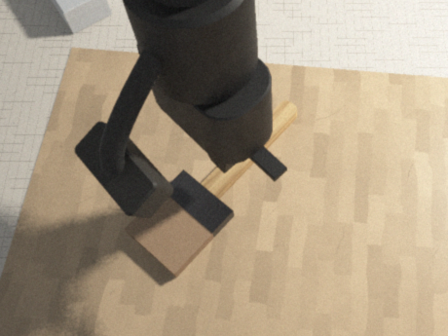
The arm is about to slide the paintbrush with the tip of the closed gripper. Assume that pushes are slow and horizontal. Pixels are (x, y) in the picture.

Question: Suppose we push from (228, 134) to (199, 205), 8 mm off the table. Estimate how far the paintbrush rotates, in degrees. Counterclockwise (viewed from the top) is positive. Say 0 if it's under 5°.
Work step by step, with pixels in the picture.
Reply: In the picture, it goes mostly down.
The center of mass is at (207, 194).
The push's line passes through the center of mass.
Pushing down, through the center of mass, slides it with almost no turn.
Answer: 0
